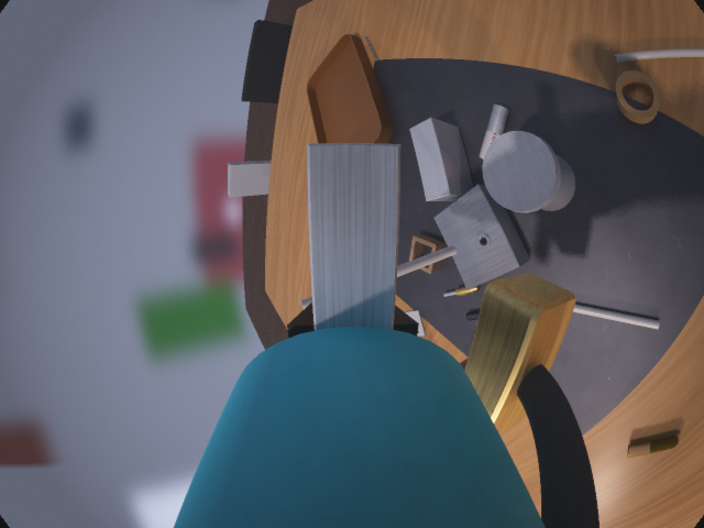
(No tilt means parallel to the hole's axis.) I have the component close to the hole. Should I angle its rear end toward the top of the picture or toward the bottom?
Top

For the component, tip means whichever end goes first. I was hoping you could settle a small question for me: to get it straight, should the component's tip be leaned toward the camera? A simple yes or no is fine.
No

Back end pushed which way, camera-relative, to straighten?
Toward the camera.
